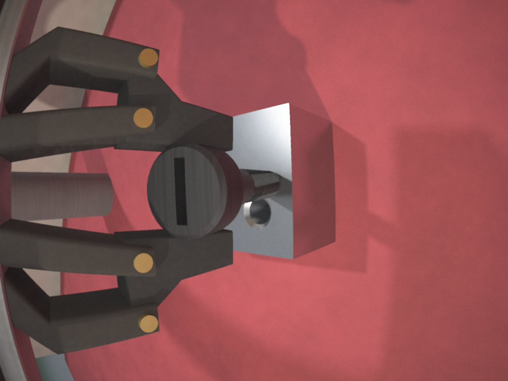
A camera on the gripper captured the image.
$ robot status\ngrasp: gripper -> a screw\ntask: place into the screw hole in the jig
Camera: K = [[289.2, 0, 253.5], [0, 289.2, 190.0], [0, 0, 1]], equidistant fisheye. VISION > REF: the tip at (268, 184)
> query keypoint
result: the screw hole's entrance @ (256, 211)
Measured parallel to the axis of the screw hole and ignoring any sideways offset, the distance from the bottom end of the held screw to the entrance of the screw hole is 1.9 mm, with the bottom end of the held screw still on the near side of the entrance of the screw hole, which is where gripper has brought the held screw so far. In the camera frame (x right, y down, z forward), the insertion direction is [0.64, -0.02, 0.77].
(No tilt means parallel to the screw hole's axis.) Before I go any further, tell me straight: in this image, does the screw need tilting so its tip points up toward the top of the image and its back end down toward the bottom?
No

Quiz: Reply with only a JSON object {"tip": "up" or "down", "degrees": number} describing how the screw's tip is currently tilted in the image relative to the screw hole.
{"tip": "up", "degrees": 3}

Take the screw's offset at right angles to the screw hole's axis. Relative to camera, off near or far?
Near

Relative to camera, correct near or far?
Far
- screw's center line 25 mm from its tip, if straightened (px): (227, 184)
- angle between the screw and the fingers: 31 degrees

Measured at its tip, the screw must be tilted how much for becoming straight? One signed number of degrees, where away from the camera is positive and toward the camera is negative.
-19°

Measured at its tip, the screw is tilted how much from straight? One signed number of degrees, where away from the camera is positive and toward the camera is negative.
+19°
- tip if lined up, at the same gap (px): (254, 211)
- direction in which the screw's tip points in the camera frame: [0.35, -0.05, 0.94]
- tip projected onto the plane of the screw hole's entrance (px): (270, 184)

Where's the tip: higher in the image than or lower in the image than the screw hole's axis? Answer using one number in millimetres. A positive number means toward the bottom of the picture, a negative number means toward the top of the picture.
-12

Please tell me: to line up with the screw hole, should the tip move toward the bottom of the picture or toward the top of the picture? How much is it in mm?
12 mm down
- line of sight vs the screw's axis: 18 degrees
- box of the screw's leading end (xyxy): [255, 170, 280, 197]
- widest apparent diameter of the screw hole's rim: 27 px
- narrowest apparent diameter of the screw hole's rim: 21 px
